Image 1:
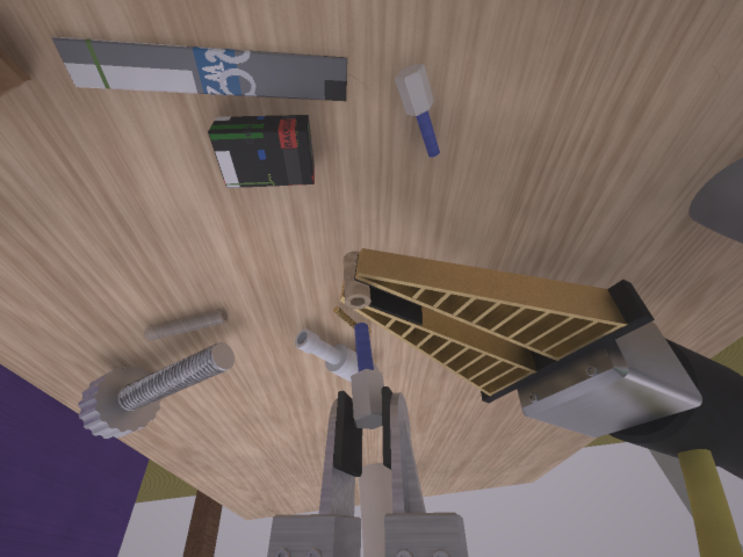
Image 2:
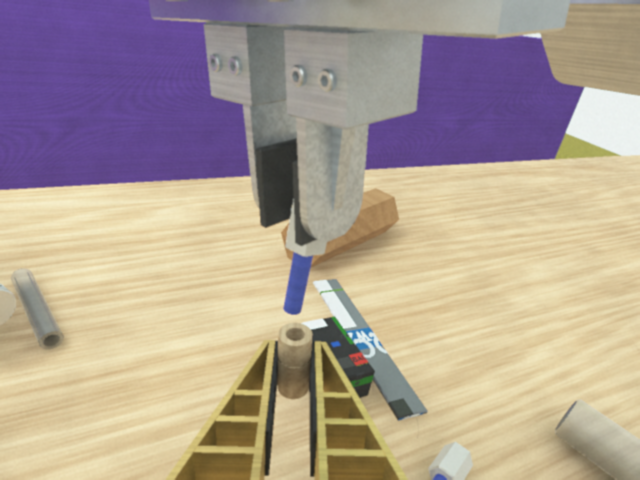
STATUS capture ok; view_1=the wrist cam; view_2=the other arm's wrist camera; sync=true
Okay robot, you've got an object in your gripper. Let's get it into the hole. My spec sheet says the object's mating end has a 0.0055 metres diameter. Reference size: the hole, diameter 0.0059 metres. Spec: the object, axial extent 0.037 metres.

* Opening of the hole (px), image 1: [357, 302]
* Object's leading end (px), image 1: [361, 327]
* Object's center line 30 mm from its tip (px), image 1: [369, 400]
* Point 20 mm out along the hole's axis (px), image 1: [360, 346]
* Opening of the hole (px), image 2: [295, 333]
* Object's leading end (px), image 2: [292, 309]
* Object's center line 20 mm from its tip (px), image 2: [303, 251]
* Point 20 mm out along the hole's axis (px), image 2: [297, 281]
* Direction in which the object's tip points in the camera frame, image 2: [-0.18, 0.86, 0.48]
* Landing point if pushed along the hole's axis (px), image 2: [291, 336]
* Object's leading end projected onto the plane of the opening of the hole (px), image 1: [359, 304]

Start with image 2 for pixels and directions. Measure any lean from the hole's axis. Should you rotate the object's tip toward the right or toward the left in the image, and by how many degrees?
Toward the right, 7°

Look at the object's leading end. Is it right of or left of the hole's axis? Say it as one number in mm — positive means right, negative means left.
-1.2

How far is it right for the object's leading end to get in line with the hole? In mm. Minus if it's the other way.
1.2

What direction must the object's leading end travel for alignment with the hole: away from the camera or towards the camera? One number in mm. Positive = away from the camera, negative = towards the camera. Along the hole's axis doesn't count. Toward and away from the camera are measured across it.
1.3

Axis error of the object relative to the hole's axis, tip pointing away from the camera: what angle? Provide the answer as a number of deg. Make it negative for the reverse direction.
-2

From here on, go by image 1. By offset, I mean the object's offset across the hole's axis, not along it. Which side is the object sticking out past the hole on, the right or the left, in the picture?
right
